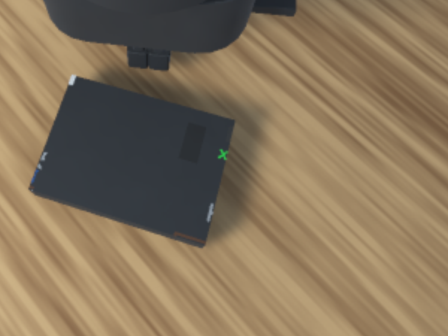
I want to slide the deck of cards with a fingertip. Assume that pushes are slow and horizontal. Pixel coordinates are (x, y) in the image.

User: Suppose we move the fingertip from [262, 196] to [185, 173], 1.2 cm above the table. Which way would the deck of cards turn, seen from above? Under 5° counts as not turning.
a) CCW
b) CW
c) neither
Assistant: c
